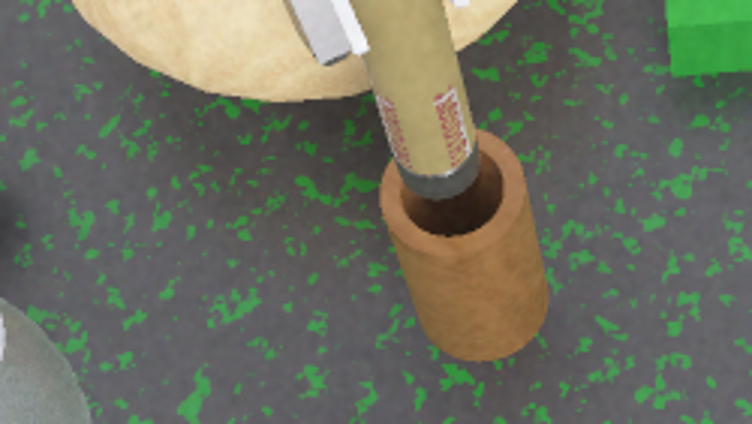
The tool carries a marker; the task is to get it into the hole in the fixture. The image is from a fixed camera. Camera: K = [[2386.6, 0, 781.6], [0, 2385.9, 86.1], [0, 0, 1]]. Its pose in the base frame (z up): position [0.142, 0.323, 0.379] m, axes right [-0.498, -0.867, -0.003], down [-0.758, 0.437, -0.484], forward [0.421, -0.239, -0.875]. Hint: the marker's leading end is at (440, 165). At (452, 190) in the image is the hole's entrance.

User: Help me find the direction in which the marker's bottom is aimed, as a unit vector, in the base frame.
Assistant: [0.00, 0.00, -1.00]

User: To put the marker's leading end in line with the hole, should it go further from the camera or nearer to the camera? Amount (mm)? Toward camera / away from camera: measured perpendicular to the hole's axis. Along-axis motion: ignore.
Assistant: nearer, 0.4 mm
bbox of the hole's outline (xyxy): [400, 144, 504, 236]

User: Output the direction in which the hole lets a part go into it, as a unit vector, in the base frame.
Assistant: [0.00, 0.00, -1.00]
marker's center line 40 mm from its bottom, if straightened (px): (403, 34)
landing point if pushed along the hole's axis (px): (447, 189)

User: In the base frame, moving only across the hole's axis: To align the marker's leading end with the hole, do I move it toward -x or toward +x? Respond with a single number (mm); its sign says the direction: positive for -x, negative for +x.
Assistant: 0.5
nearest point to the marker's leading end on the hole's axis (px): (445, 165)
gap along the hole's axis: 8.4 mm

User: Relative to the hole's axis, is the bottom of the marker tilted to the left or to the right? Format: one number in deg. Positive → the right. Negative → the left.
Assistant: 0.0

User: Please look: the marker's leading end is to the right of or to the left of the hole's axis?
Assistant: left
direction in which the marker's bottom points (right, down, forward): [0.00, 0.48, 0.88]
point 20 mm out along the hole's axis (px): (436, 130)
